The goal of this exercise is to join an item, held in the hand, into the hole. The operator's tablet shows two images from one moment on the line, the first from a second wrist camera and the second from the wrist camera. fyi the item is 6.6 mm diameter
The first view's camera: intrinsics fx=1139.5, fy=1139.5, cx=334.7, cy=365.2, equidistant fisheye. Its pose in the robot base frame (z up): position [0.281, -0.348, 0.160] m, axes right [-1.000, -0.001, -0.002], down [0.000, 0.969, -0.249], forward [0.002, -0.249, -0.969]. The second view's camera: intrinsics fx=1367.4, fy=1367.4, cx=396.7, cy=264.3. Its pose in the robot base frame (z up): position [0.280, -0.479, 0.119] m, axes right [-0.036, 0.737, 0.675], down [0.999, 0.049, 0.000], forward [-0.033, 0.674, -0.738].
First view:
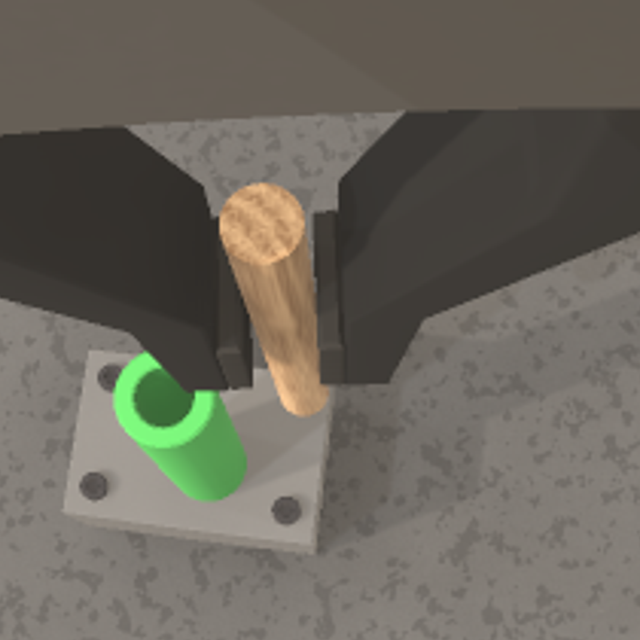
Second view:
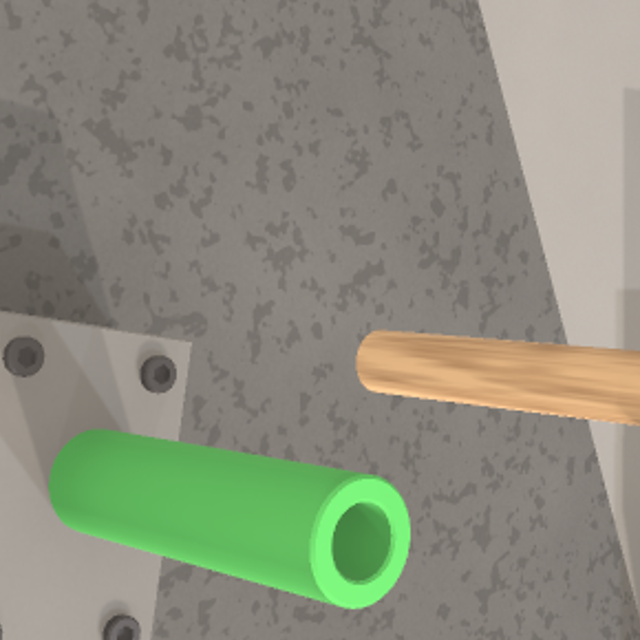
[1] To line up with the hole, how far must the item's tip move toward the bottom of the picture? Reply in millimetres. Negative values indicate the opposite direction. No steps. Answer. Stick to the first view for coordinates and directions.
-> 0.3
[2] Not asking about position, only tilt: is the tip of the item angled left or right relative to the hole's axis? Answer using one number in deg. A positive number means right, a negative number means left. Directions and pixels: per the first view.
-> 1.1
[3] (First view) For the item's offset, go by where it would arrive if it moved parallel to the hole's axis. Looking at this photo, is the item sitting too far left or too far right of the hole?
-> It's sitting too far right.
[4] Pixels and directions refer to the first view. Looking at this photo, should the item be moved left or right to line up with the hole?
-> It should be moved left.
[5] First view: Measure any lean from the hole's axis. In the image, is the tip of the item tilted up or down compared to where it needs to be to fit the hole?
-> up
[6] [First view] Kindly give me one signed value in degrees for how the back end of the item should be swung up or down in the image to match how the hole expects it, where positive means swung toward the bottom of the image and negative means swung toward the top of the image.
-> -2.2°
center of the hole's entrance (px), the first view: (164, 396)
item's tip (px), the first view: (304, 391)
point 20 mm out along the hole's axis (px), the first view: (139, 359)
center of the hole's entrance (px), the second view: (364, 541)
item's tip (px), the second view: (379, 361)
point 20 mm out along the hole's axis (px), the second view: (501, 573)
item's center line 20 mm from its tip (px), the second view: (524, 376)
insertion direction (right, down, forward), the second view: [-0.68, 0.00, 0.74]
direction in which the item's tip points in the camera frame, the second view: [-0.70, -0.02, 0.71]
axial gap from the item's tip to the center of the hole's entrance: 1.6 mm
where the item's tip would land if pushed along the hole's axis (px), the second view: (368, 360)
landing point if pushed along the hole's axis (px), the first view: (304, 394)
